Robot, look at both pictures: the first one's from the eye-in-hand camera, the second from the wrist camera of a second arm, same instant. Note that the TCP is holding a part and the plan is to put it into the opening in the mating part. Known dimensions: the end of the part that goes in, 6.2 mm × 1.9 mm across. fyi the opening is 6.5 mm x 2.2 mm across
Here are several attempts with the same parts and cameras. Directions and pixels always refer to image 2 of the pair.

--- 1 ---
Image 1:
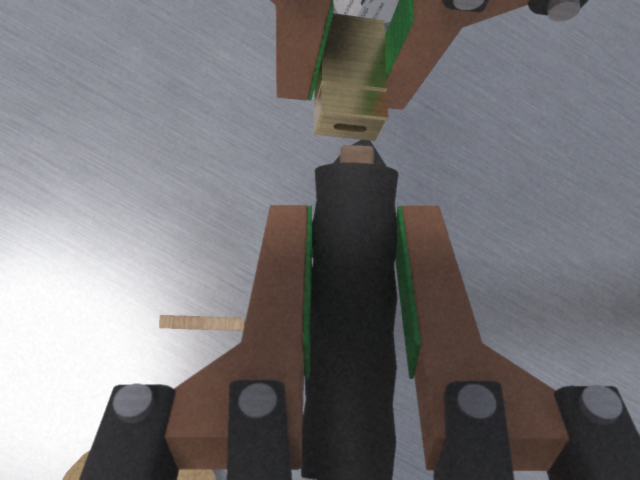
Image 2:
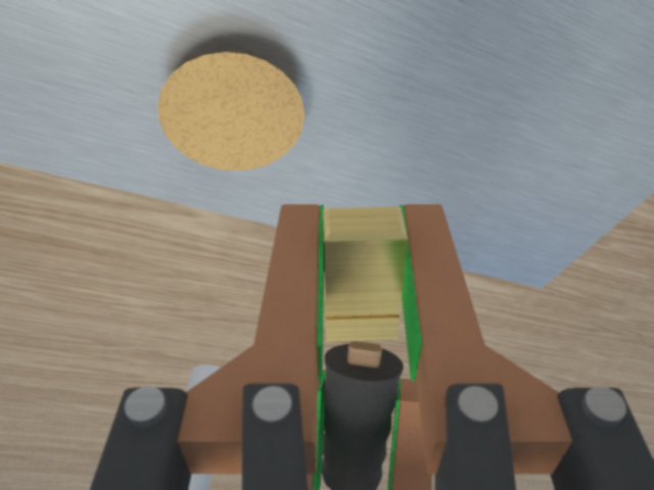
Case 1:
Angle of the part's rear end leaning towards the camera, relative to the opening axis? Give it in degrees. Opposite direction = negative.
-4.1

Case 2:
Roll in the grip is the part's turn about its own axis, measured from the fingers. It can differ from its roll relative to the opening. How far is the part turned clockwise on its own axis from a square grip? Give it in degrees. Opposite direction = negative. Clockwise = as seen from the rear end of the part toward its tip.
-0.1

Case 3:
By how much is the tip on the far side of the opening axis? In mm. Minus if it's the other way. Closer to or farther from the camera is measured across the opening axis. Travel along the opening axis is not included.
-0.9

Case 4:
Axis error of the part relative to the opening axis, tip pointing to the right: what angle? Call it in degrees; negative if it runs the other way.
2.0

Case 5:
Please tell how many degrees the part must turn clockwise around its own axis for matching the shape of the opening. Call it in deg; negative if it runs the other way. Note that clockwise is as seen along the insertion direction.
10.6
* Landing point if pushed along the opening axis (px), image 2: (366, 328)

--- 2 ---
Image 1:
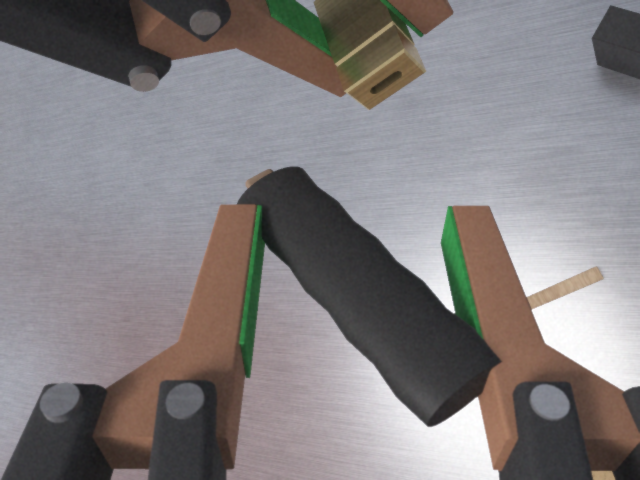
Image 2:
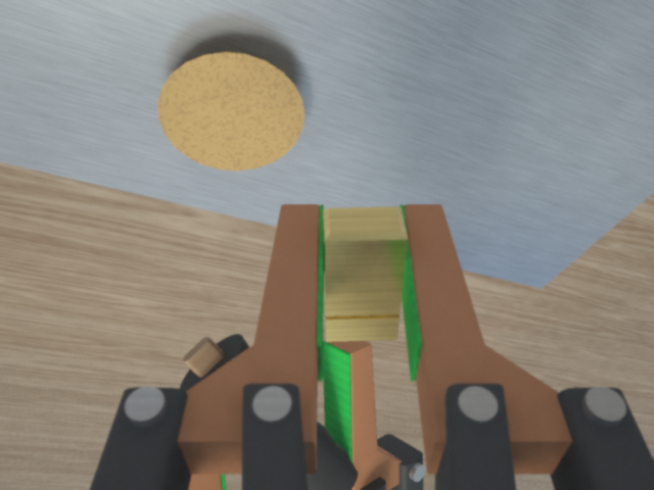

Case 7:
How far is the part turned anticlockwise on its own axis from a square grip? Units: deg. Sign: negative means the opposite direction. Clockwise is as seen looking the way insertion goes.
8.8

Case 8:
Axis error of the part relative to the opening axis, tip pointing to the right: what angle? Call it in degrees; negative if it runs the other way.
-26.3

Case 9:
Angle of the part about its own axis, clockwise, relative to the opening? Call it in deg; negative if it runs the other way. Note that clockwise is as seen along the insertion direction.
36.5
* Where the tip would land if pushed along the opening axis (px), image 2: (193, 337)

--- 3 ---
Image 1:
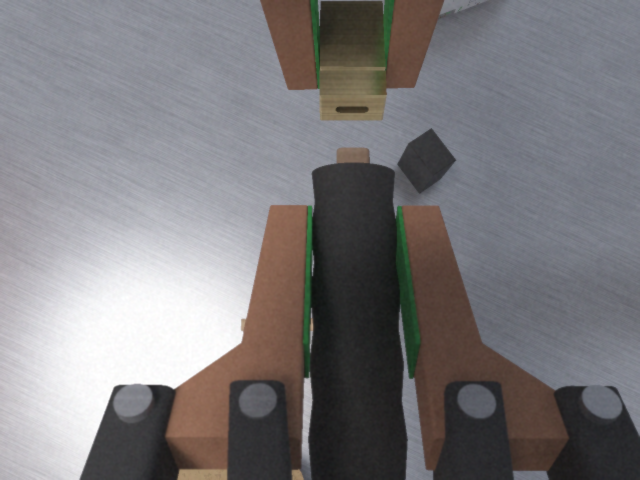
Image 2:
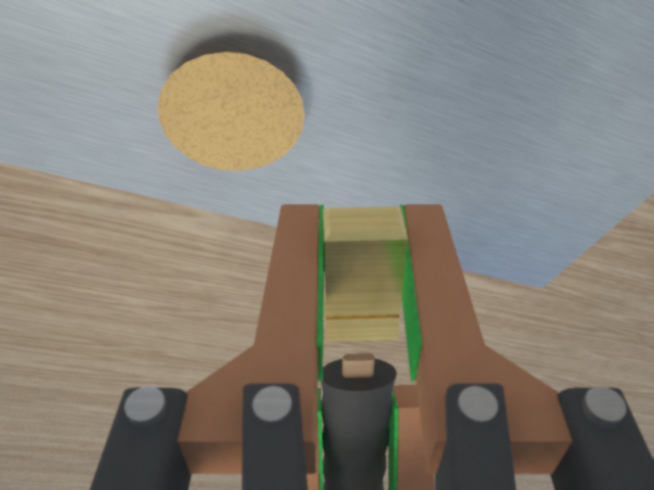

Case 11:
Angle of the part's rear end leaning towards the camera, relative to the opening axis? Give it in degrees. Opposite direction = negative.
0.0

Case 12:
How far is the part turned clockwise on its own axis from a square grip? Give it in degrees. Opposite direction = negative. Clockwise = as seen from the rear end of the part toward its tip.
0.0

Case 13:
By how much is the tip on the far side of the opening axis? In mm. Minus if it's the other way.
0.0

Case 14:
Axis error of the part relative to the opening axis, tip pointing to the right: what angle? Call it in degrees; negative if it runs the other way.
0.0

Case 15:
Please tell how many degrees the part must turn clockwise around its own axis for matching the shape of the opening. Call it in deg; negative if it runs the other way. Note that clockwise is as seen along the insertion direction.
0.0
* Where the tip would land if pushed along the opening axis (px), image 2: (360, 324)

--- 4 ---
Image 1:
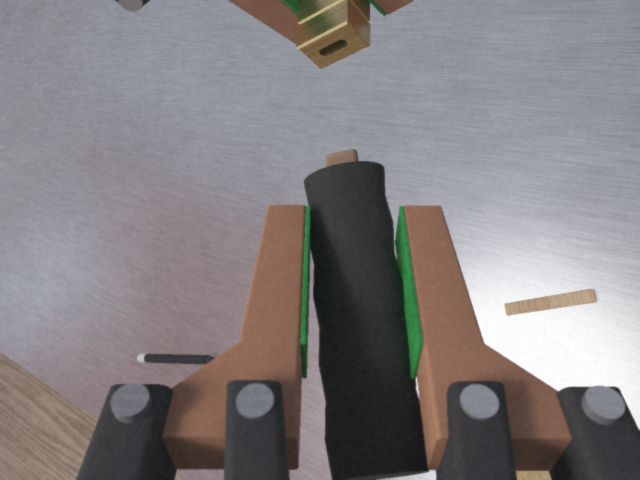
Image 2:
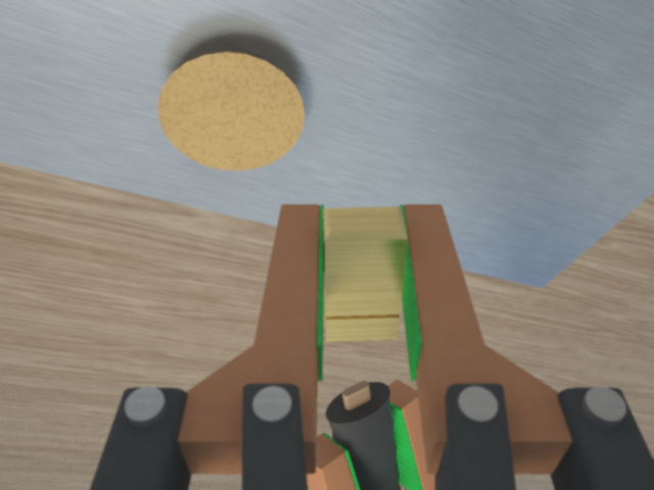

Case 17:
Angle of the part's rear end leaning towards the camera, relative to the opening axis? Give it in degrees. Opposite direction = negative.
-1.0

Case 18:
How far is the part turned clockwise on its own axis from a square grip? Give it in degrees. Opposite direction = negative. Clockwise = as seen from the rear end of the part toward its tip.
-13.2

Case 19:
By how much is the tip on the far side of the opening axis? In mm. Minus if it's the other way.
3.3

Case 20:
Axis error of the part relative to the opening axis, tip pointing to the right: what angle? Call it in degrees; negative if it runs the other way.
-7.5

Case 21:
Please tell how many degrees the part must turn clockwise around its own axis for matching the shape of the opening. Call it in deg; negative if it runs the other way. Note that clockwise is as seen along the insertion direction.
-23.5
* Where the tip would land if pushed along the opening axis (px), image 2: (358, 311)
